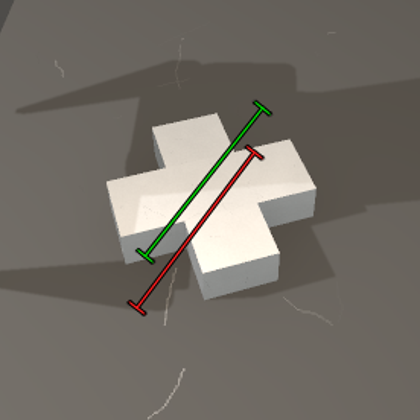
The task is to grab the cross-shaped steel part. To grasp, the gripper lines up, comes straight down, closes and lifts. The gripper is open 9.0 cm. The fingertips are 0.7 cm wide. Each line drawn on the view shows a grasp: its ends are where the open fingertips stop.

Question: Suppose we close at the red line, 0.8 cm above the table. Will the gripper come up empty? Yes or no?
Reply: No
